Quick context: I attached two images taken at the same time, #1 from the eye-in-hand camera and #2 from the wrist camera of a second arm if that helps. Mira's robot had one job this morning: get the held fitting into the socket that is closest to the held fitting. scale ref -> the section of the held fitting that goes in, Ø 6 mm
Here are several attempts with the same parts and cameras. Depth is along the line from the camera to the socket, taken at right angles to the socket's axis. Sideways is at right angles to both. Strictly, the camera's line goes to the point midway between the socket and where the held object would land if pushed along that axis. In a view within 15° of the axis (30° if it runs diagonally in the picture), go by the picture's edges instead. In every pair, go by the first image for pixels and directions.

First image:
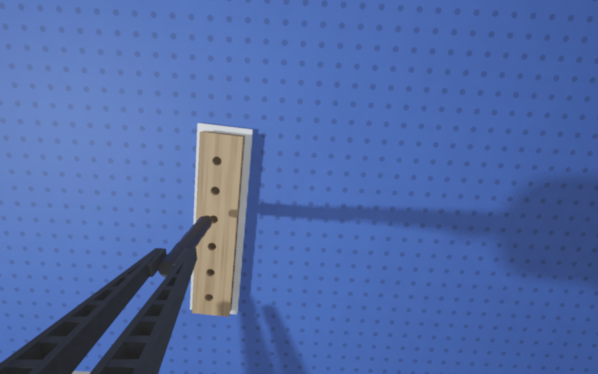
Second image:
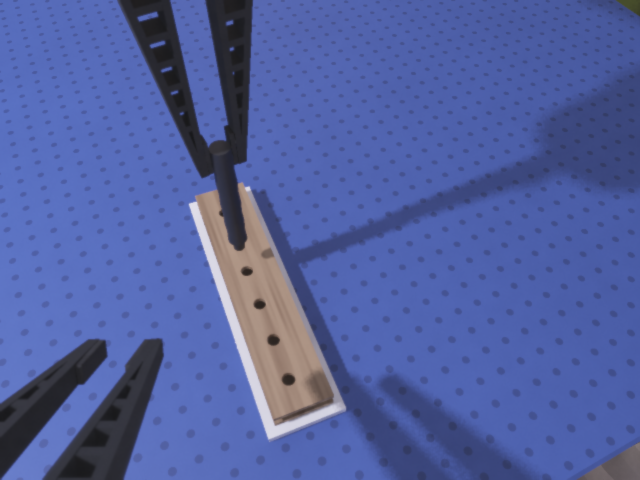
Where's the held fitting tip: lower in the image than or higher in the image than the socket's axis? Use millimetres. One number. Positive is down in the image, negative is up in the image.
-5.8
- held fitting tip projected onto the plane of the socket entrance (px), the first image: [213, 212]
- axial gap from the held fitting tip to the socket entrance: 15.2 mm

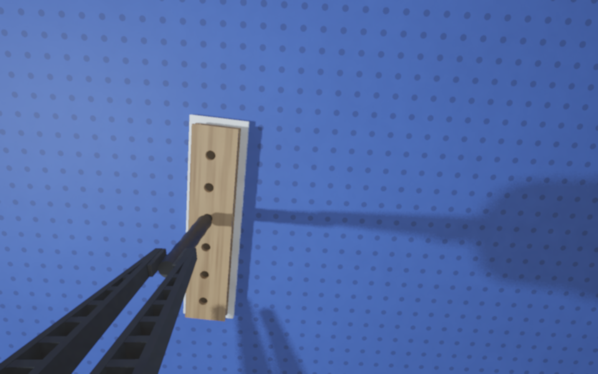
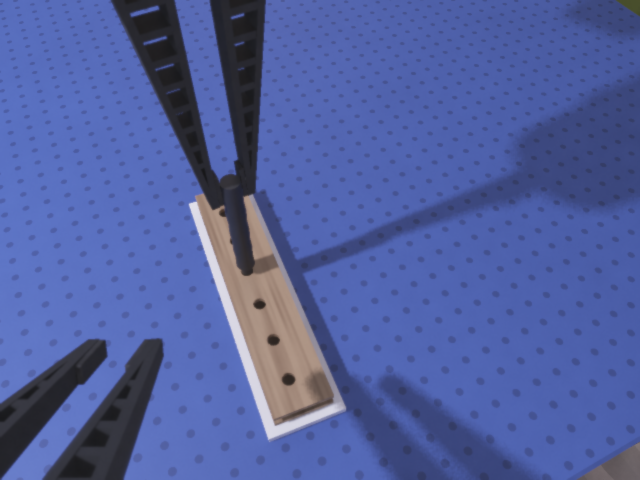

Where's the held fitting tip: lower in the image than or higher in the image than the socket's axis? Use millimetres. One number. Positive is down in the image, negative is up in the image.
0.0
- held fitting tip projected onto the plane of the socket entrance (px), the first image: [207, 218]
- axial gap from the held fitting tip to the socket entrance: 0.1 mm

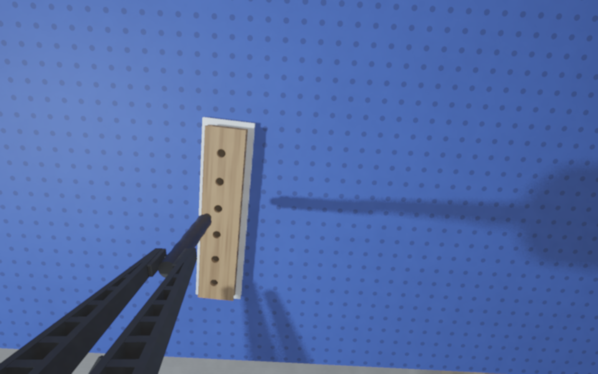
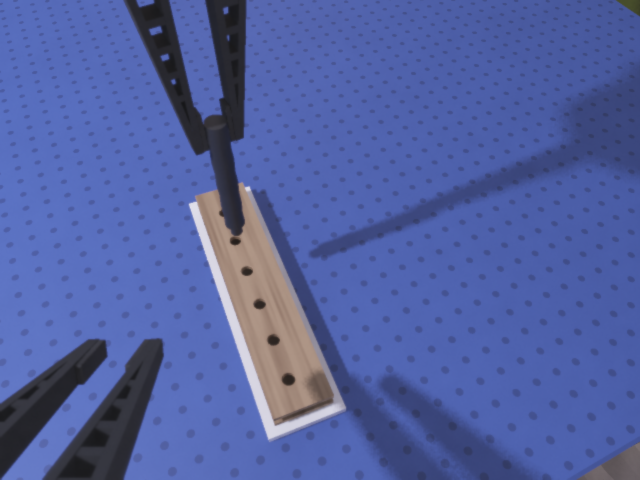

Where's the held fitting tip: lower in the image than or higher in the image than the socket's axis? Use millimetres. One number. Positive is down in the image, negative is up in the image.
-4.6
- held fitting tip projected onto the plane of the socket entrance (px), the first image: [217, 203]
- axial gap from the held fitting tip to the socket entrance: 29.8 mm

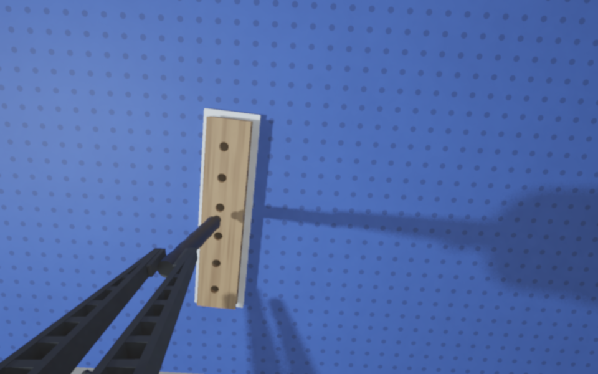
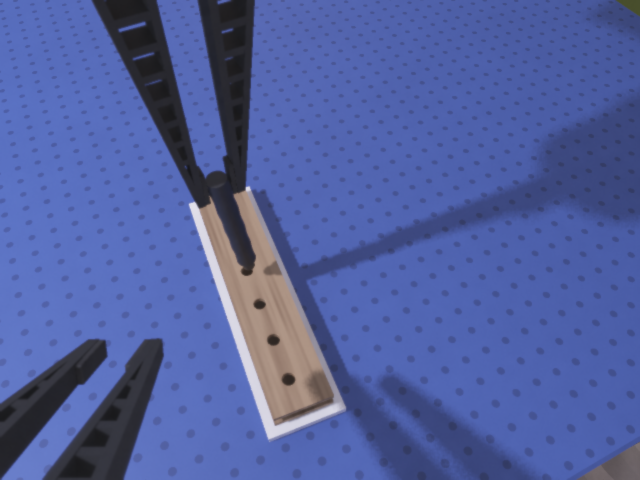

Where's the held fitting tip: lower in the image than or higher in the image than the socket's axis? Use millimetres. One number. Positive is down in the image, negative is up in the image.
4.8
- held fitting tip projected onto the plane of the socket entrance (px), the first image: [220, 214]
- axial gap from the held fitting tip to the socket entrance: 11.2 mm

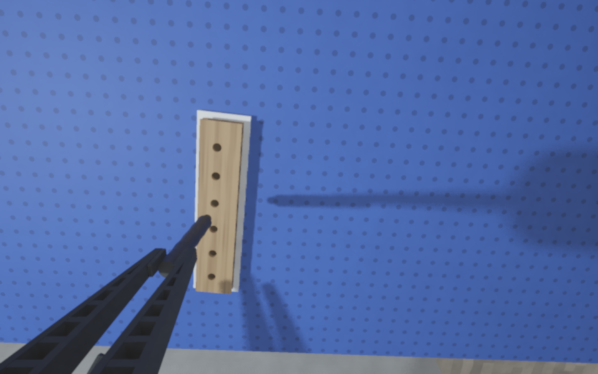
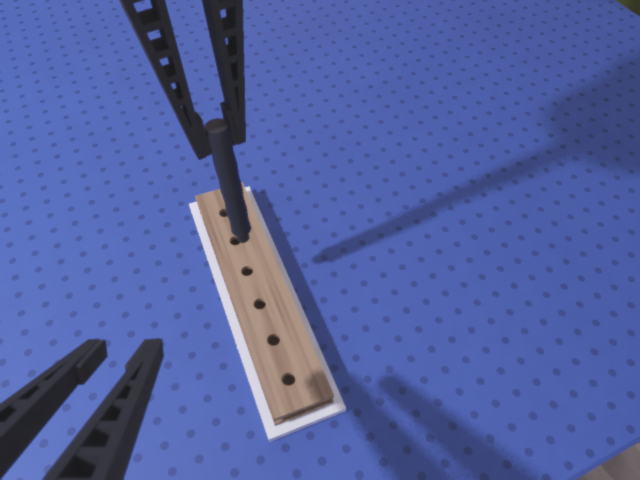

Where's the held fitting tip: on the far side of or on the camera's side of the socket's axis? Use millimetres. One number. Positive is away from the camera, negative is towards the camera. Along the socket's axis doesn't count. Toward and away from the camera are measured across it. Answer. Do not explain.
-0.8
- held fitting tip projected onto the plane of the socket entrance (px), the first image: [216, 203]
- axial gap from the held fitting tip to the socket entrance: 28.3 mm

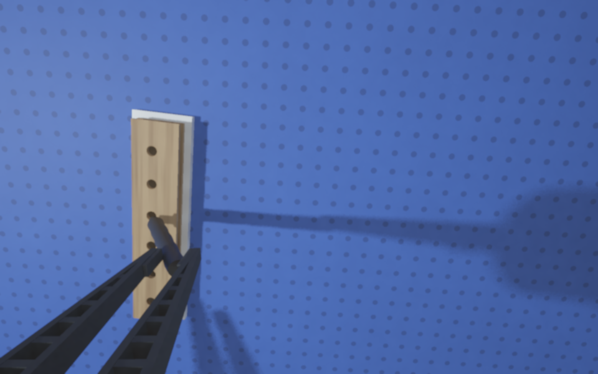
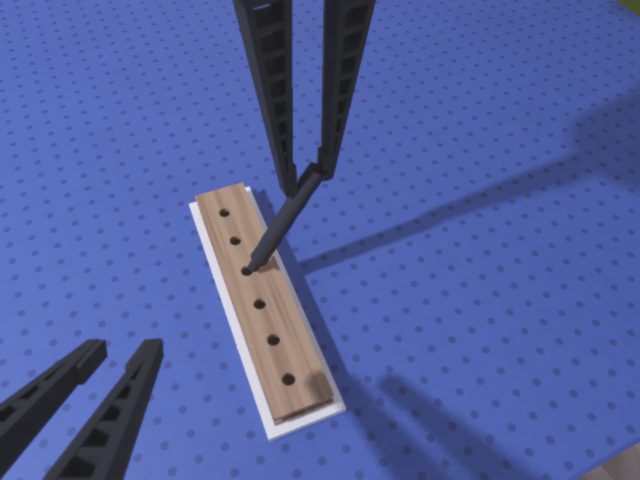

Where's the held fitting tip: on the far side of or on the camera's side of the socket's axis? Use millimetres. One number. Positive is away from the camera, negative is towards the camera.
-1.2
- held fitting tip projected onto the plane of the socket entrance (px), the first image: [155, 218]
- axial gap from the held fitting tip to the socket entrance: 3.2 mm
